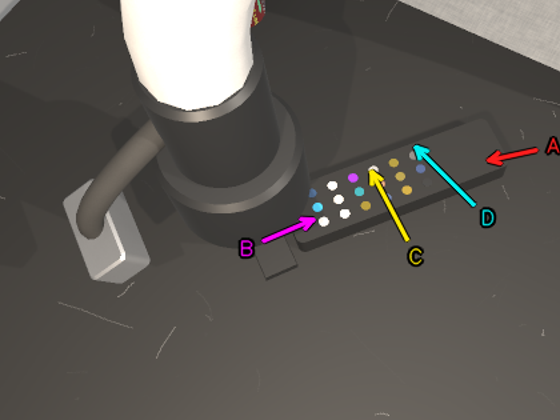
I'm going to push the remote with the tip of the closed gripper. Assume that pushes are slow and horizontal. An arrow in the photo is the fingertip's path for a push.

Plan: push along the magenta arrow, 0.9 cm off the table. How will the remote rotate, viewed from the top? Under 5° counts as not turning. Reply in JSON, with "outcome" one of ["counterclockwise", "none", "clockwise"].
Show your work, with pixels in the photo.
The push goes from (263, 240) to (312, 219).
In the photo, it goes mostly right.
The center of mass is at (394, 183).
The push's line passes through the center of mass.
Pushing right, through the center of mass, slides it with almost no turn.
Answer: {"outcome": "none"}
